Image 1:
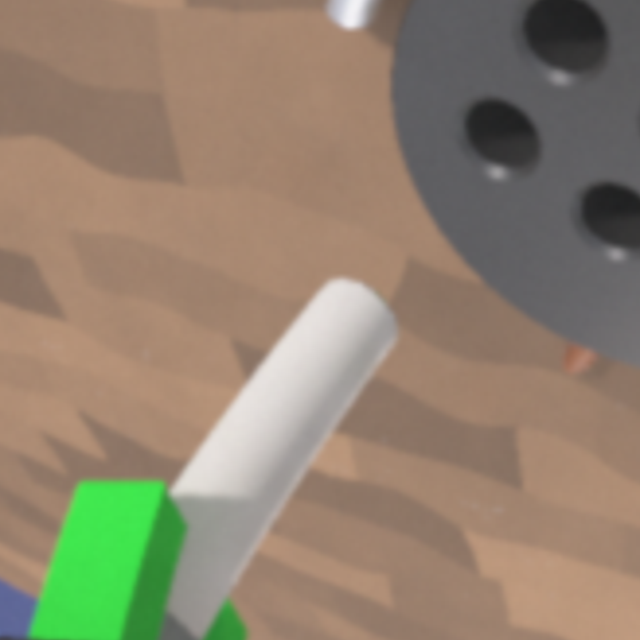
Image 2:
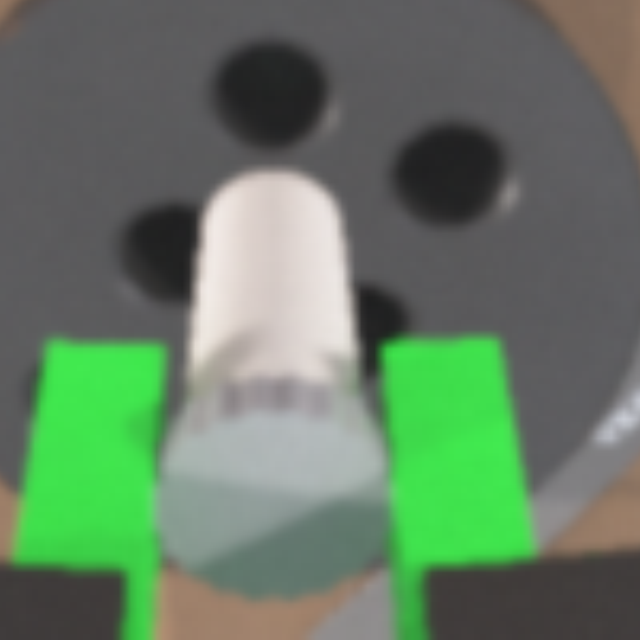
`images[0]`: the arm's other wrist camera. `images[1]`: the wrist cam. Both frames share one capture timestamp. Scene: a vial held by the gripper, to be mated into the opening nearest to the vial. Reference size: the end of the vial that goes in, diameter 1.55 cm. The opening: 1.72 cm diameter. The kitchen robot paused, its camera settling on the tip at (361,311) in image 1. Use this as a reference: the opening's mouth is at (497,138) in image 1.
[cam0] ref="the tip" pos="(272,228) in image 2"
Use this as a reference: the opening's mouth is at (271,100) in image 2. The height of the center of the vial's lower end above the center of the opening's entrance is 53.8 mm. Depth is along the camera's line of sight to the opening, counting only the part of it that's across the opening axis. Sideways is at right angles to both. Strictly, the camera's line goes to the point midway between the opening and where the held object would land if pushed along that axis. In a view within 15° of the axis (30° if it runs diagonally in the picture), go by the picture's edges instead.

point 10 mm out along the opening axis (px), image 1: (473,165)
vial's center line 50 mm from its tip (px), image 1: (197,544)
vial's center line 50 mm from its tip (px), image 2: (273,402)
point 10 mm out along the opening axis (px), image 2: (271,118)
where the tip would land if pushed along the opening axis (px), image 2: (271,108)
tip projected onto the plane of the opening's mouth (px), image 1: (503,139)
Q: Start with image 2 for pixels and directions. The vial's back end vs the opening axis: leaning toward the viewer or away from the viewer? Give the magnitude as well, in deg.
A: 0°
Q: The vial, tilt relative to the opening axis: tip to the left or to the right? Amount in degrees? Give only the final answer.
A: 0°
